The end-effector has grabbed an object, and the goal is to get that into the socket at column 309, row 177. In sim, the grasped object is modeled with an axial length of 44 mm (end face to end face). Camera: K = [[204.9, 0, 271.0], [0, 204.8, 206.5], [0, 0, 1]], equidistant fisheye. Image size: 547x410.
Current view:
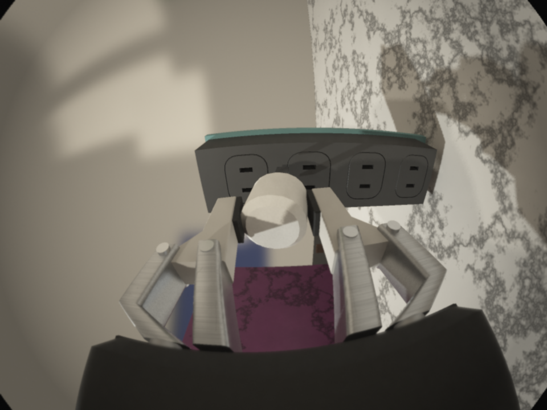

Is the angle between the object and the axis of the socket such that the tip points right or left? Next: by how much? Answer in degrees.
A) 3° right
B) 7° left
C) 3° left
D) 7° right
D
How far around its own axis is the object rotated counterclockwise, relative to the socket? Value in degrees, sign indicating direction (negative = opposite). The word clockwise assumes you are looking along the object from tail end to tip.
2
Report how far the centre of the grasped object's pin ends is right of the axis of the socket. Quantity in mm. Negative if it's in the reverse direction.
-14
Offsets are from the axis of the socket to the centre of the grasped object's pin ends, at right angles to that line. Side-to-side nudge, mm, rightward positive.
14 mm
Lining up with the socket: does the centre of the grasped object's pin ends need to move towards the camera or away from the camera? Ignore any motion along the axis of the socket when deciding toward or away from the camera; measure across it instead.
away
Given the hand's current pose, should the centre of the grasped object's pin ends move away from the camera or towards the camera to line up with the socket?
away
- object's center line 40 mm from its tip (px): x=273, y=222
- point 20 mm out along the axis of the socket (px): x=315, y=193
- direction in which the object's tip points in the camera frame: [0.15, -0.53, 0.83]
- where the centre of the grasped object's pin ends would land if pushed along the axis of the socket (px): x=283, y=174
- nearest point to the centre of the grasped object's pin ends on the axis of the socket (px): x=310, y=181
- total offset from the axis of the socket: 15 mm
